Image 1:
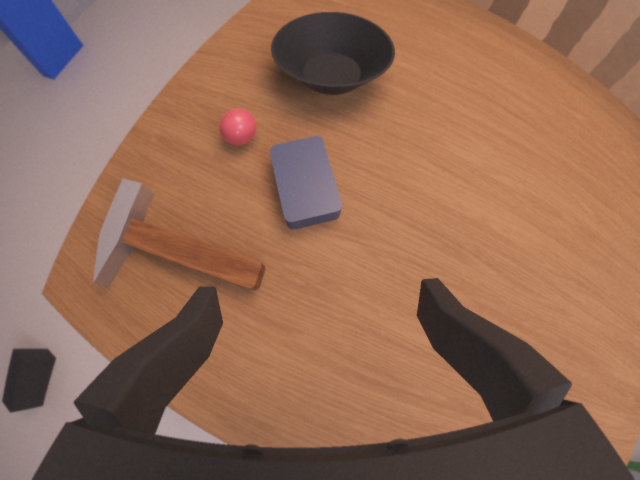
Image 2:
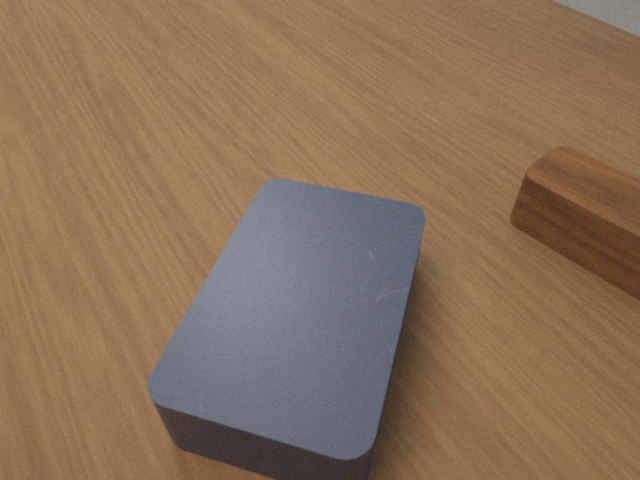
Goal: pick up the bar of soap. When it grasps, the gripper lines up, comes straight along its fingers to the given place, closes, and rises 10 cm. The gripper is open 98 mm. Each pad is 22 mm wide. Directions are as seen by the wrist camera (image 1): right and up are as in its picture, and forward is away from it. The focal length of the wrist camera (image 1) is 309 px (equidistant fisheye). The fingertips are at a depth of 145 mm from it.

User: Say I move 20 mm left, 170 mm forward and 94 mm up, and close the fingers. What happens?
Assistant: It's held firmly, and lifts cleanly.

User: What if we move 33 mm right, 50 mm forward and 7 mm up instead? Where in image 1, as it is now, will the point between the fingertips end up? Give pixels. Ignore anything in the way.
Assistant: (370, 277)

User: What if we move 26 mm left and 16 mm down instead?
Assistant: (266, 336)
